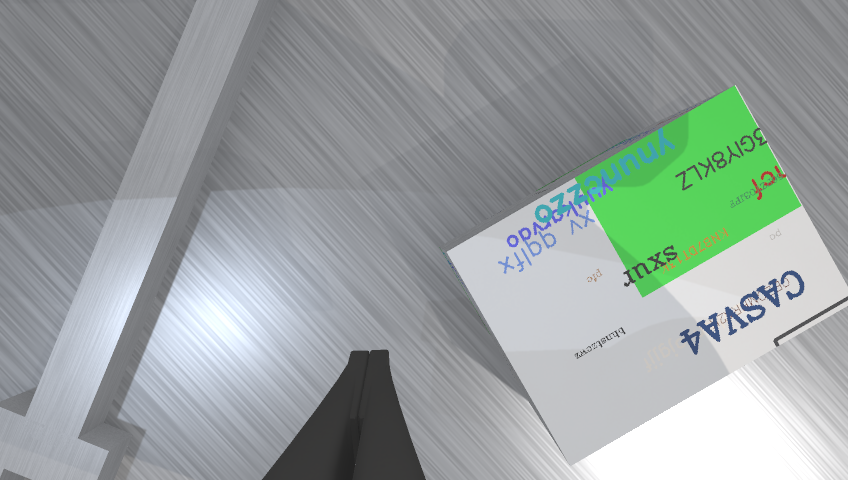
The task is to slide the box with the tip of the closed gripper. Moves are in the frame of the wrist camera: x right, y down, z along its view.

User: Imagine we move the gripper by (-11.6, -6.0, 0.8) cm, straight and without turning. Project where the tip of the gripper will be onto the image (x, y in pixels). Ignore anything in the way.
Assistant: (39, 189)

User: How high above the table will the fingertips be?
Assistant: 2.7 cm

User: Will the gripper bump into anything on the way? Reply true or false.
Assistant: false

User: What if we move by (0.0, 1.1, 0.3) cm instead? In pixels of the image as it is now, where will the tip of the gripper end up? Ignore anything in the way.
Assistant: (372, 398)

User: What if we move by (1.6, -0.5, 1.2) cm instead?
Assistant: (422, 346)

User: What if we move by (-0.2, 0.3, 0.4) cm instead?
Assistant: (367, 374)

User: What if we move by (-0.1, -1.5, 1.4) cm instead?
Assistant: (374, 314)

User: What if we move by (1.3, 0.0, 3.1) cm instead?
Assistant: (414, 345)

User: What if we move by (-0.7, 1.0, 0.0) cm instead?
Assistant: (351, 399)
